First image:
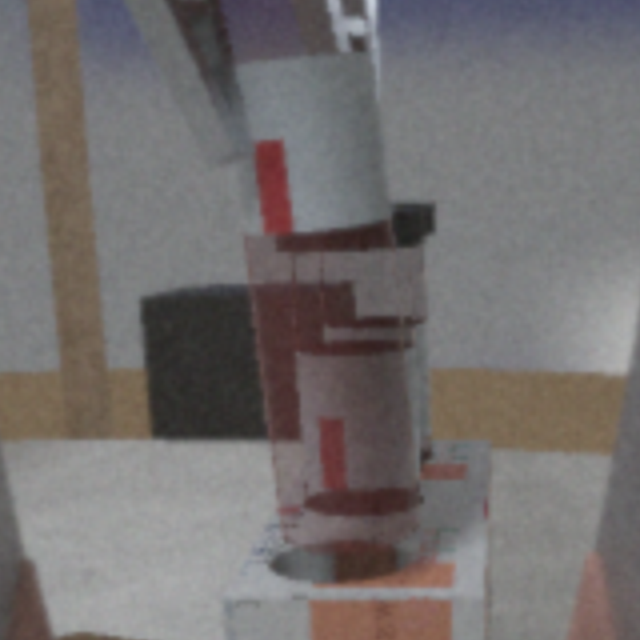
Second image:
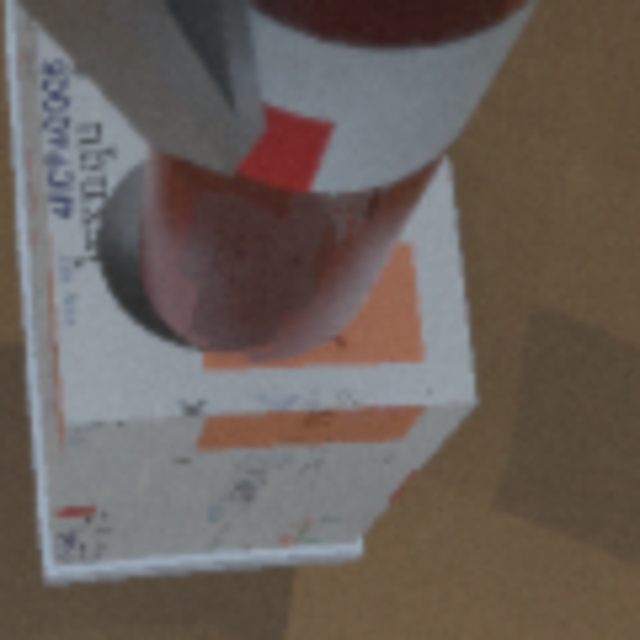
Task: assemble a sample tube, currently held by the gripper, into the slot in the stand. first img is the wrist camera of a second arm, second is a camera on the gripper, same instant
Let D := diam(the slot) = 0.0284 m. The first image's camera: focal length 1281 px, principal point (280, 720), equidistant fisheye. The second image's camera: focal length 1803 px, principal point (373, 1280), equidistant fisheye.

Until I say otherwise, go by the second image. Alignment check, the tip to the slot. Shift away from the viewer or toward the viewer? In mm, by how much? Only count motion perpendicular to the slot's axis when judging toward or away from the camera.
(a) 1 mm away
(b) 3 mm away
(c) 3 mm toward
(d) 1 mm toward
b
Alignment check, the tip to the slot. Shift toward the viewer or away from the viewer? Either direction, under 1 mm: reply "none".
away
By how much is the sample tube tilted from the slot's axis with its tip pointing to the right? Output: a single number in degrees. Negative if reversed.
1
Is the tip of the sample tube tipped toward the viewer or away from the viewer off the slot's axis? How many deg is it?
5 deg away
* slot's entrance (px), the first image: (339, 560)
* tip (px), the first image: (351, 532)
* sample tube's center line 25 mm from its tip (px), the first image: (337, 407)
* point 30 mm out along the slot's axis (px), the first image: (331, 412)
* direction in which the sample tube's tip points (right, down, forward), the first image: [0.12, 0.88, 0.47]
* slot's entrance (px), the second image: (217, 243)
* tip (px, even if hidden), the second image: (256, 254)
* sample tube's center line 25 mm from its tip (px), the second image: (278, 183)
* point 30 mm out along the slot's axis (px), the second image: (250, 139)
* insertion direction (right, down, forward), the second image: [-0.19, -0.18, 0.97]
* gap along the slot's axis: 7 mm
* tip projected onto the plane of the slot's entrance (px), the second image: (248, 276)
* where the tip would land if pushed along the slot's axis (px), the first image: (352, 567)
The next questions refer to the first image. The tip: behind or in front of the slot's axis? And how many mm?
5 mm in front
